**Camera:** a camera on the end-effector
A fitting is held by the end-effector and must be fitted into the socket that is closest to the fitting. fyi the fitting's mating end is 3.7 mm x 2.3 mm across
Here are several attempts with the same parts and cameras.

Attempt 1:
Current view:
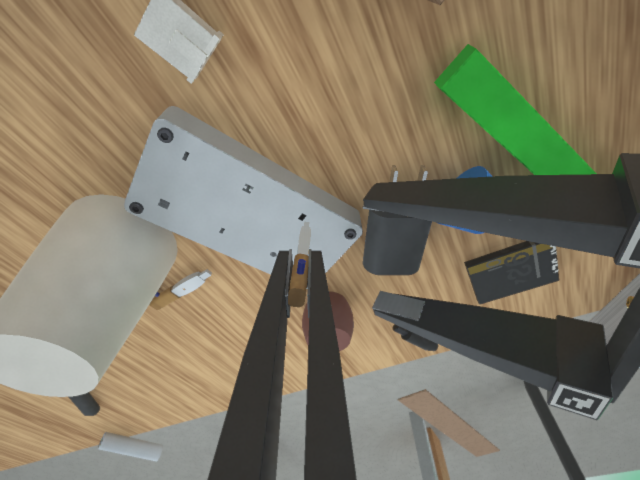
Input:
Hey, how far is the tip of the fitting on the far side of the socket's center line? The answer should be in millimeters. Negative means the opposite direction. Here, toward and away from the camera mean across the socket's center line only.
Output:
0
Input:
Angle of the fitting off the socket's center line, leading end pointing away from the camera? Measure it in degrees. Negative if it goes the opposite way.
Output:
7
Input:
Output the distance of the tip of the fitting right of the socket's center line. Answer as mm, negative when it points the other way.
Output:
2
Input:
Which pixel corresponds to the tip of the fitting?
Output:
(306, 225)
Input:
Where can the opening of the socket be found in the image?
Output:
(302, 217)

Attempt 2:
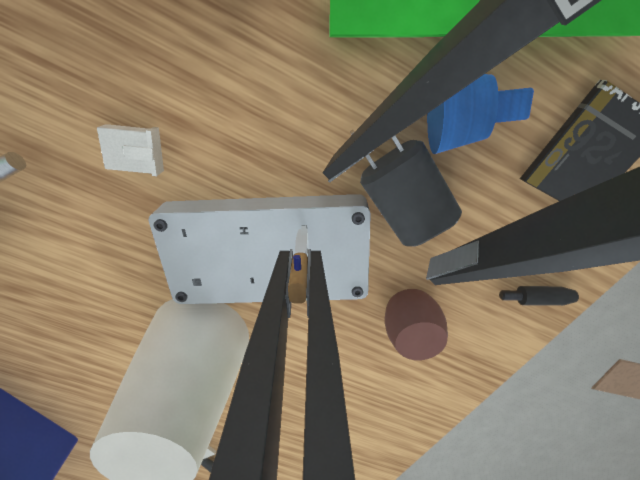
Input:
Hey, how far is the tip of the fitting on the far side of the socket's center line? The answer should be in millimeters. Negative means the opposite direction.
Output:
0
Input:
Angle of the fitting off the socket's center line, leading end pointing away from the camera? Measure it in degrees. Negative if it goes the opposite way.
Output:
0
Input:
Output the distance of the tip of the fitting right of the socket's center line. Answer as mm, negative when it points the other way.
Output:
0
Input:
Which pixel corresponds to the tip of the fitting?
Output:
(304, 228)
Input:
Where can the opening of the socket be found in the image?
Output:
(304, 228)

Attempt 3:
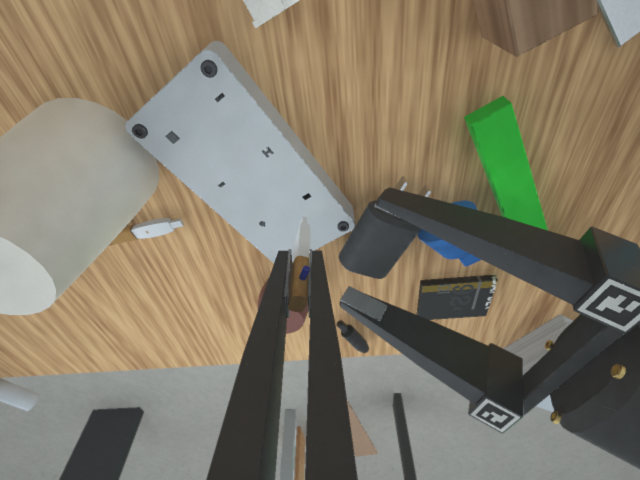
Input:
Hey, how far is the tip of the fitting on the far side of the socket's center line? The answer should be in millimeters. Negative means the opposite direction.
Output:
4
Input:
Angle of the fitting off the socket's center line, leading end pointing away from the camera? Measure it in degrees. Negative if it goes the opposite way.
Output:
1
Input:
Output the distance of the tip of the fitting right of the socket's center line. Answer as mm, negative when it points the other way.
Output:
-1
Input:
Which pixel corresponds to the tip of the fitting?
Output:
(303, 219)
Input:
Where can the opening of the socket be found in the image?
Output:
(306, 196)

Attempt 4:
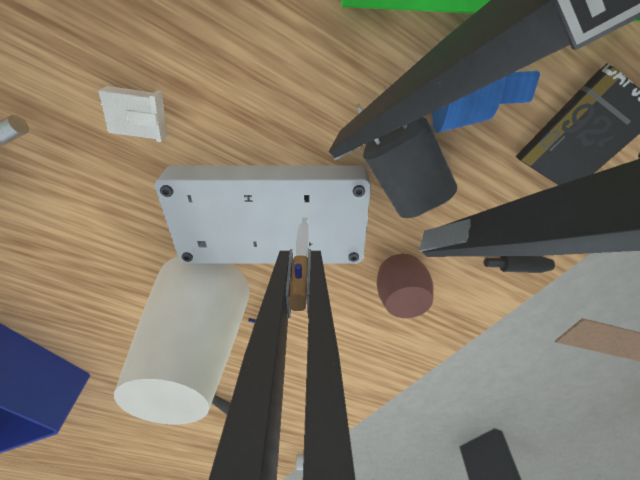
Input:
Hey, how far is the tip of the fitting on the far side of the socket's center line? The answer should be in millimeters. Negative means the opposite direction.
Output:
3
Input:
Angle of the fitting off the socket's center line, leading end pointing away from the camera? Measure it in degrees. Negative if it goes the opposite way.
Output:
0
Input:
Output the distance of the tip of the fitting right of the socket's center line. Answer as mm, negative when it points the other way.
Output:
0
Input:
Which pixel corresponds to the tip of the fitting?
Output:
(304, 220)
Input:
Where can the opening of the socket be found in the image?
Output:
(306, 198)

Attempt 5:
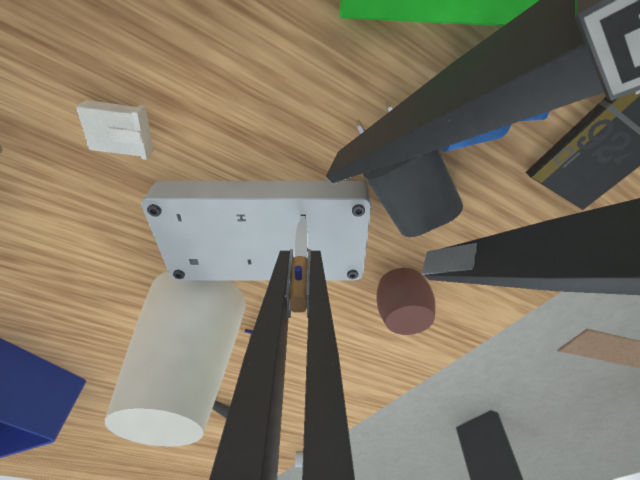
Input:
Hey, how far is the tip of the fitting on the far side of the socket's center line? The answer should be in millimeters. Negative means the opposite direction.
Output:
0
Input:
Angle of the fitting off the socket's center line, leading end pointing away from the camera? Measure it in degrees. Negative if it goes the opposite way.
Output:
0
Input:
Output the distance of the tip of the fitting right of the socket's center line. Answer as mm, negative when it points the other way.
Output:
0
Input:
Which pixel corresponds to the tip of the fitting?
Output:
(303, 219)
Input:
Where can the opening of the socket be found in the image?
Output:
(303, 217)

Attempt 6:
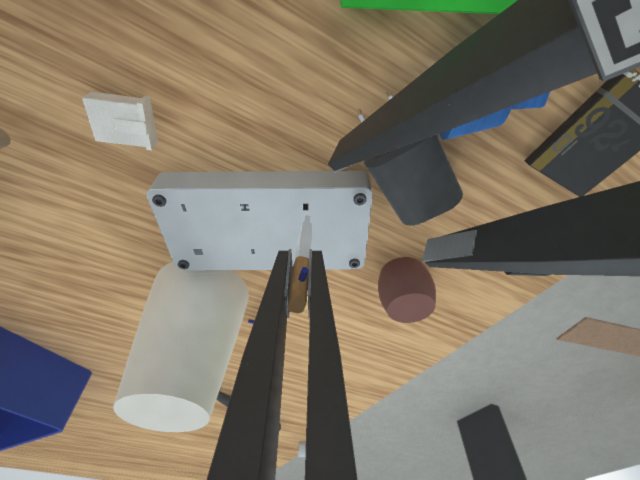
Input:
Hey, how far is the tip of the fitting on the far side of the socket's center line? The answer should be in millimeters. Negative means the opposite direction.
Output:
2
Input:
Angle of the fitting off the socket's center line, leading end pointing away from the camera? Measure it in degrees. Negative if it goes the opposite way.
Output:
0
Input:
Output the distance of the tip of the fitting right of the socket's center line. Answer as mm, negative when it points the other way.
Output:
1
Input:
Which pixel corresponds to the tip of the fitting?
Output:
(306, 218)
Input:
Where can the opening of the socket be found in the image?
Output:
(305, 207)

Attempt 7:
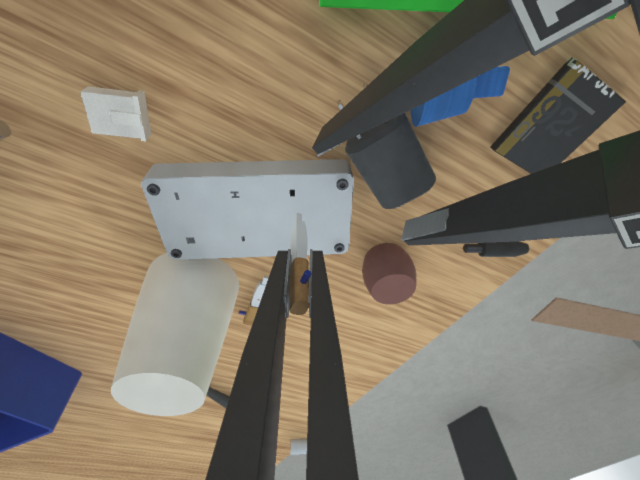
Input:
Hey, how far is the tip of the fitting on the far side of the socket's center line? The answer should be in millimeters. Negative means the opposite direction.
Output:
-1
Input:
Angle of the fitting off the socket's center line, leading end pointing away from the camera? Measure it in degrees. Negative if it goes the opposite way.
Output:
-5
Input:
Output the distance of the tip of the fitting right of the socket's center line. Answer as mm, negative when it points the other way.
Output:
3
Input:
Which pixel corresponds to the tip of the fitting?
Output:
(298, 216)
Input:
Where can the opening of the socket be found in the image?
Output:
(292, 193)

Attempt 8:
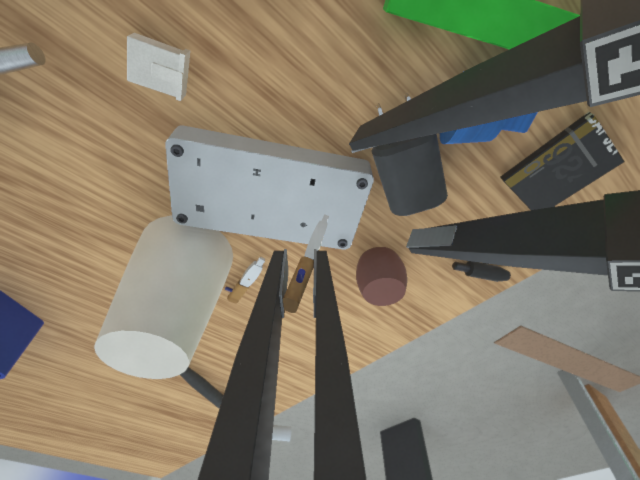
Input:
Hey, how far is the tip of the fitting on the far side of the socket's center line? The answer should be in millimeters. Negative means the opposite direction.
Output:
1
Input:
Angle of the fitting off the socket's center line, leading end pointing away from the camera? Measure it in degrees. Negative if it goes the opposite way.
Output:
-4
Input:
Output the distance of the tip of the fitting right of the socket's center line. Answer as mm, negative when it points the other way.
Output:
6
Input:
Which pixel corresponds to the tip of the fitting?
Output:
(325, 217)
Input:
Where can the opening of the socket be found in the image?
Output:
(312, 182)
